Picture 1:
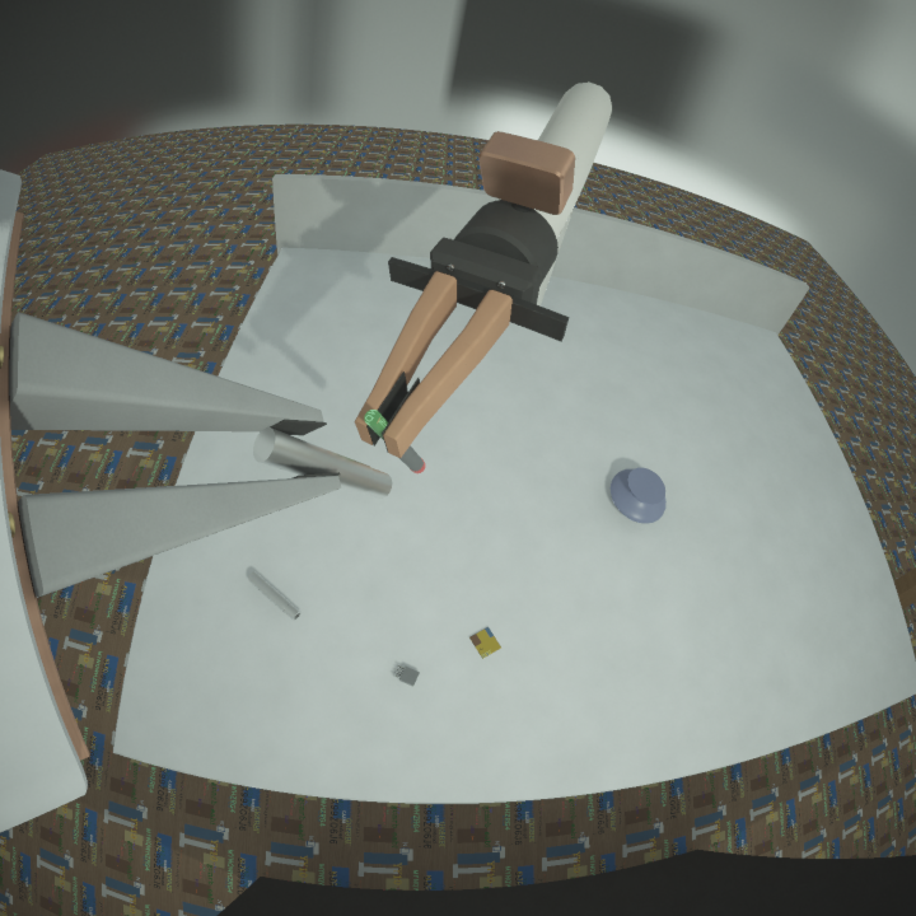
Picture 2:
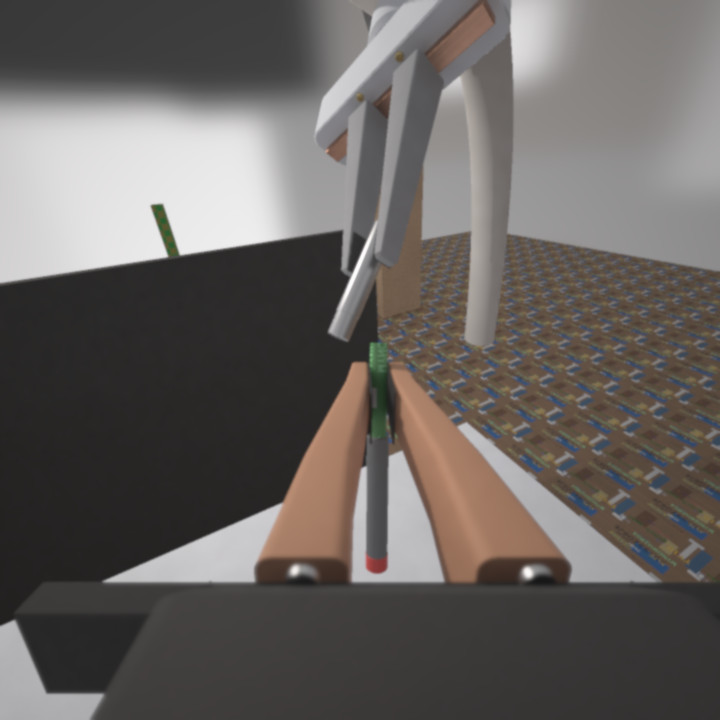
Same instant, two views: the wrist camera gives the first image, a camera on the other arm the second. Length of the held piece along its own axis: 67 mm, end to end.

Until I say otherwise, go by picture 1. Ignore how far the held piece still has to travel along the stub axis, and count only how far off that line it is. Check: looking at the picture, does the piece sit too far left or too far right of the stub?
Too far right
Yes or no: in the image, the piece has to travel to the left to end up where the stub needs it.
Yes
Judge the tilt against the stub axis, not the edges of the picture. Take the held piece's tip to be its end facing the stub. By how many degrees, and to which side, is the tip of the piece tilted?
23° to the right
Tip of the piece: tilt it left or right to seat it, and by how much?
Left by 23°
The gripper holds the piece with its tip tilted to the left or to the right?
The tip is tilted to the right.
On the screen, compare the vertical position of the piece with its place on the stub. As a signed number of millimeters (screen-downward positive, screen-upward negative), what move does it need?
-33 mm
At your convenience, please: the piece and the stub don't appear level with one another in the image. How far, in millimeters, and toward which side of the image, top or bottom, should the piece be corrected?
Toward the top, 33 mm
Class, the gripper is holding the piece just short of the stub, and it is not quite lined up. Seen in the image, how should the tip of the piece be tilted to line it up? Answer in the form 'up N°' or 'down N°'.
up 3°
